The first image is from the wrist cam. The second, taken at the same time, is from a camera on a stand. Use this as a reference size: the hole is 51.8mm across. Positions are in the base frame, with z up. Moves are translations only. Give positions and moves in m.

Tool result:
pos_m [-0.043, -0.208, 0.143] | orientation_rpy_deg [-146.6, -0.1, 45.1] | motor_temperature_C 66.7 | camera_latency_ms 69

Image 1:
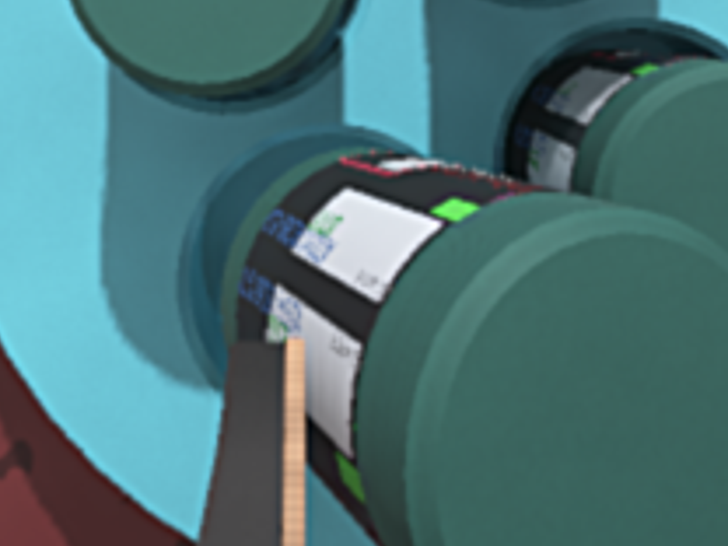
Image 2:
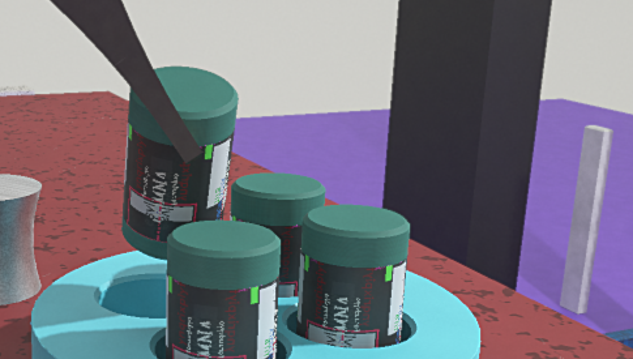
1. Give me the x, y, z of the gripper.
[-0.043, -0.208, 0.143]
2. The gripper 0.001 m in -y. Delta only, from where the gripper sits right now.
[0.000, -0.001, 0.000]
